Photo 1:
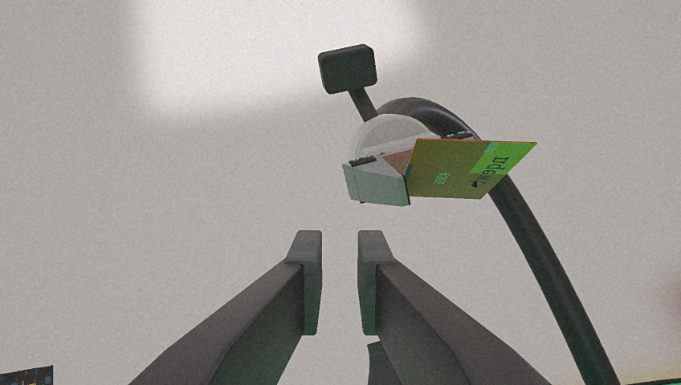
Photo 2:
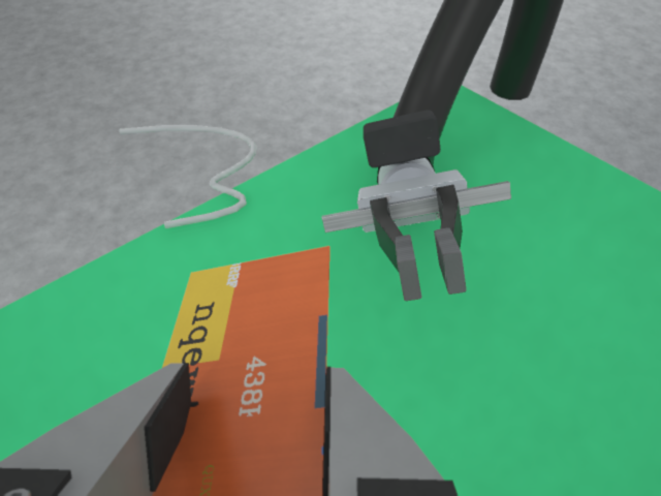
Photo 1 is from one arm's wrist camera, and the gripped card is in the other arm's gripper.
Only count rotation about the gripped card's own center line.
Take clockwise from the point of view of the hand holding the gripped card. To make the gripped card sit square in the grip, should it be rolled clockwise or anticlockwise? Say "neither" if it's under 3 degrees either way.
Clockwise
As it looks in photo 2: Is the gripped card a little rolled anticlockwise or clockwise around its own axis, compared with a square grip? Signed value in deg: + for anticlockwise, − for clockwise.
+18
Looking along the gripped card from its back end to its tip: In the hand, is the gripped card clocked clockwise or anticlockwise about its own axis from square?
Anticlockwise
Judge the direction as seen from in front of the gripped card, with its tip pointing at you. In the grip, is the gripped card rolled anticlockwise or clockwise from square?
Clockwise
